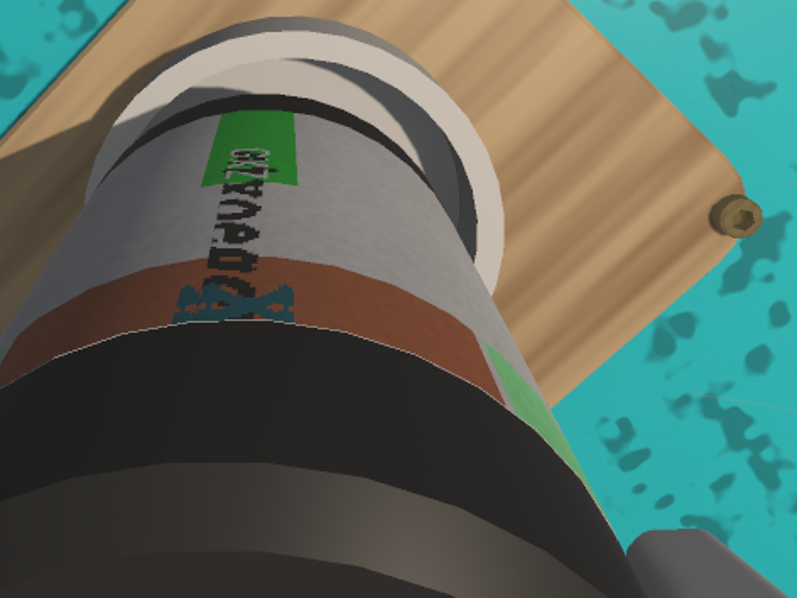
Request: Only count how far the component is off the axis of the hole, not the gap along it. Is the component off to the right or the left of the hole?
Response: It's off to the left.
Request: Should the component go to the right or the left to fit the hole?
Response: It should go to the right.
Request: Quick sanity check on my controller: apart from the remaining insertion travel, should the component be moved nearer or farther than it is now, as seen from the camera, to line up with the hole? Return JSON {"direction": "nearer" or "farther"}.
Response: {"direction": "nearer"}
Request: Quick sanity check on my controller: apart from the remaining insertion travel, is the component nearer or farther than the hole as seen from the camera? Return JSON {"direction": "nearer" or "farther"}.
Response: {"direction": "farther"}
